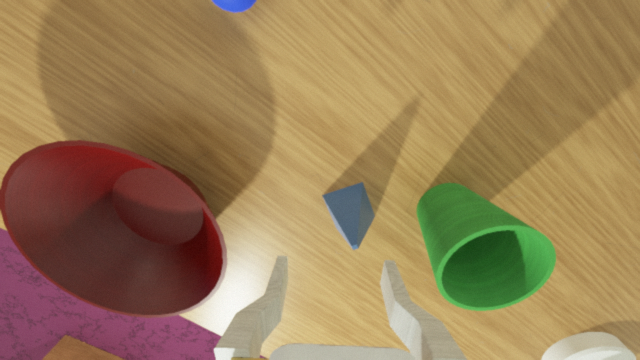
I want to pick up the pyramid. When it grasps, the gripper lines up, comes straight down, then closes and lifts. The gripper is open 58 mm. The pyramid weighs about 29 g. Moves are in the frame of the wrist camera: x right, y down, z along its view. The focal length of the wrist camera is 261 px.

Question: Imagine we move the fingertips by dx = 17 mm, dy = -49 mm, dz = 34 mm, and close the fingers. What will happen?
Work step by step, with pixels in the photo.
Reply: Open fingertips: (316, 187) and (393, 190)
Their height above the table: 35 mm
Way in: clear.
Between the pads: nothing. They close 15 mm to the side of it.
Answer: The fingers miss it, and close on air.
